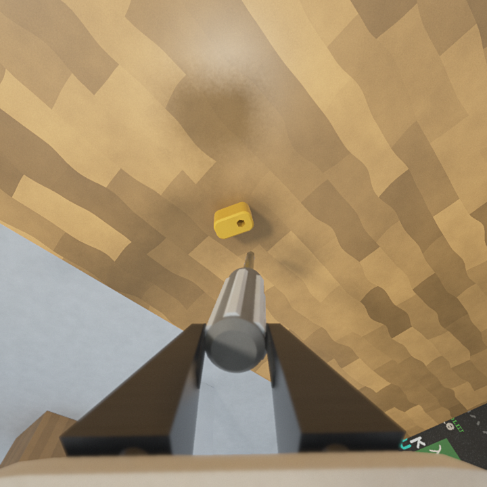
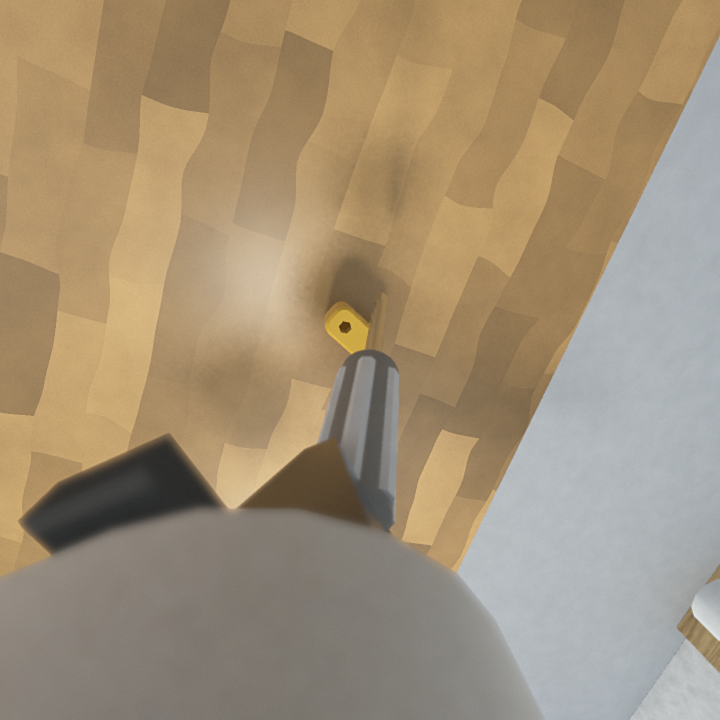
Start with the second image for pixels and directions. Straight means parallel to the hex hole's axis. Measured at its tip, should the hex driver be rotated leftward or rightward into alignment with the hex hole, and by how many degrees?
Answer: Leftward, 12.8°

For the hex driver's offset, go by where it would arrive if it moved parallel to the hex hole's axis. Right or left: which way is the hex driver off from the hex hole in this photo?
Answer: It's off to the right.

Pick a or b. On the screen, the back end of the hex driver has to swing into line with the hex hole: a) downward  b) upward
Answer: b

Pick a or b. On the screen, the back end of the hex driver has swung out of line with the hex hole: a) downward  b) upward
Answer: a

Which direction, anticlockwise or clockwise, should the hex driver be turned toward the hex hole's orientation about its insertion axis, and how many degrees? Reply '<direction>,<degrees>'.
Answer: anticlockwise,20.9

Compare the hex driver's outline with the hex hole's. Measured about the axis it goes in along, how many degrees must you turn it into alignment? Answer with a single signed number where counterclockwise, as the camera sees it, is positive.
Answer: +20.9 degrees

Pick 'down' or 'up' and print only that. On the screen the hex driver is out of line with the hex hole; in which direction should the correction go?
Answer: down

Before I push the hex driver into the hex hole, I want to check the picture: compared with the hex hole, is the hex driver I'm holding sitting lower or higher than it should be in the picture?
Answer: higher
